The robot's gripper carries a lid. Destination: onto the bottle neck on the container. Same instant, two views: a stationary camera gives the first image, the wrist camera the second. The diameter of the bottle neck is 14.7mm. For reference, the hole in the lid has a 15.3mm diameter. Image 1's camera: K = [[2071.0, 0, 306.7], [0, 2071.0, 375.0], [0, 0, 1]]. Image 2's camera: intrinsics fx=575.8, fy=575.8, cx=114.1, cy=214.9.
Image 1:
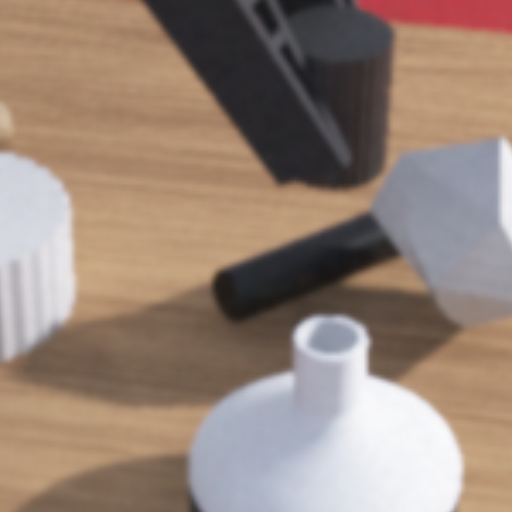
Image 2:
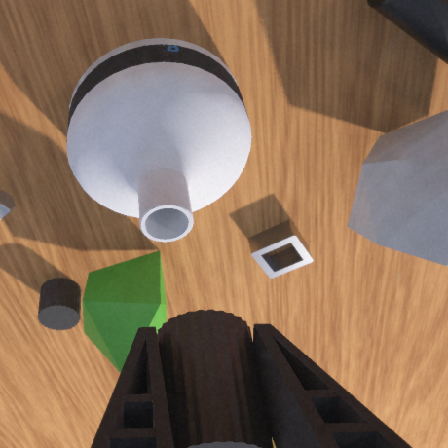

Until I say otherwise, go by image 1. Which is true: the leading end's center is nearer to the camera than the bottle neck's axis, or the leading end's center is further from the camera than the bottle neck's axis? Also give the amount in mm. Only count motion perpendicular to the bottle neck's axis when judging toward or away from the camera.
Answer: further, 6 mm
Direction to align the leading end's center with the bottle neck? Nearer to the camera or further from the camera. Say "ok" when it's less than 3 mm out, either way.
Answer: nearer
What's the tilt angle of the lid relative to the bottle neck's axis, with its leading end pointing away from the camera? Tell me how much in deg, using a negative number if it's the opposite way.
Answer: 1
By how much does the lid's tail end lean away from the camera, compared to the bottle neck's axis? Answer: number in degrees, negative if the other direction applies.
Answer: -1
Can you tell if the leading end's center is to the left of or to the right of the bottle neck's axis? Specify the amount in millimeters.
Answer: left, 1 mm
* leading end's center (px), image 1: x=332, y=160
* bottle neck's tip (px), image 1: x=330, y=337
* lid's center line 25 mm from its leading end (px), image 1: x=337, y=47
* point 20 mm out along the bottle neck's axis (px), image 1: x=334, y=256
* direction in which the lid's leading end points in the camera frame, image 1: [-0.03, 0.78, 0.63]
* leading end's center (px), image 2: x=202, y=337
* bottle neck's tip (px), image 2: x=166, y=224
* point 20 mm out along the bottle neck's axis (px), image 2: x=172, y=281
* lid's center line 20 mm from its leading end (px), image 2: x=213, y=424
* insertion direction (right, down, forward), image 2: [-0.01, -0.70, 0.72]
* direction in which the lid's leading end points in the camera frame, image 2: [0.00, -0.70, 0.71]
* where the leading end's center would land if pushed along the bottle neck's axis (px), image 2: x=185, y=216
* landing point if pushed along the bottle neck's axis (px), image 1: x=325, y=320
